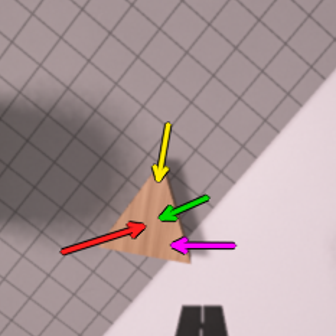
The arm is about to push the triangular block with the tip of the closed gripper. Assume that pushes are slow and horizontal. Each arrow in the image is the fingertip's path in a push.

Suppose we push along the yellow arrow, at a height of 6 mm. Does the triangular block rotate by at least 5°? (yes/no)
no

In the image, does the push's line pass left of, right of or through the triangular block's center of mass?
Through it

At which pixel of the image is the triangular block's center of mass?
(151, 221)

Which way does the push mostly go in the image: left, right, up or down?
down

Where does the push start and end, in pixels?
From (168, 124) to (158, 179)
